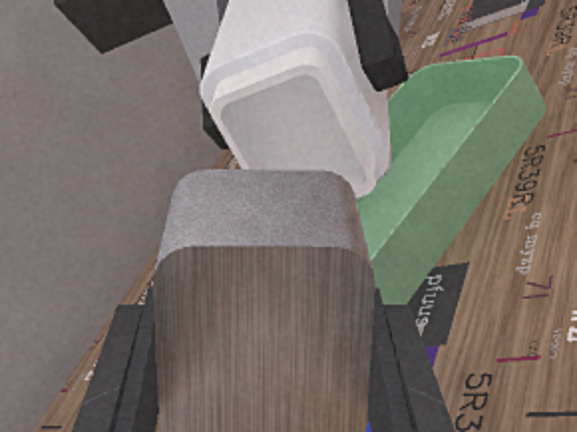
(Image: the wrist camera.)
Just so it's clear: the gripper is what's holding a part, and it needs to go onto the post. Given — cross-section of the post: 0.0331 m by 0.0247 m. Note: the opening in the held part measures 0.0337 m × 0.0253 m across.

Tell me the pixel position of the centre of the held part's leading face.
[263, 274]
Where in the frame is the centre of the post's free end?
[294, 147]
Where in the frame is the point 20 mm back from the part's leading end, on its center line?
[263, 350]
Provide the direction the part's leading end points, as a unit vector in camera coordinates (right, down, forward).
[0.00, -0.34, 0.94]
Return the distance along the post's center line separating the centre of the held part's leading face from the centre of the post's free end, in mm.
42.1 mm
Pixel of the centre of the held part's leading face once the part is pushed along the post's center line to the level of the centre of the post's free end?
[282, 137]
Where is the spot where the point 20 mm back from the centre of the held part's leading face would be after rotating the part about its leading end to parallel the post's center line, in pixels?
[249, 369]
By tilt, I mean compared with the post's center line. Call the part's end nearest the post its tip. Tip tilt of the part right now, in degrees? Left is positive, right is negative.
+4°
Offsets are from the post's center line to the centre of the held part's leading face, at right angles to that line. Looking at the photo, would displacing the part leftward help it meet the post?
No
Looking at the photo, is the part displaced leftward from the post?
Yes
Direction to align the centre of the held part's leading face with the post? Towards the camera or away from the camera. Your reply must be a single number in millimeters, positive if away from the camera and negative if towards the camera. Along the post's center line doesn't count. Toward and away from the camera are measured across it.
1.9
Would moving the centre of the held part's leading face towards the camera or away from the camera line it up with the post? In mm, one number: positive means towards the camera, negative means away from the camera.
-1.9
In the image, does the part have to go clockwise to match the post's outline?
No.
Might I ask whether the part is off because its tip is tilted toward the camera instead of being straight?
No
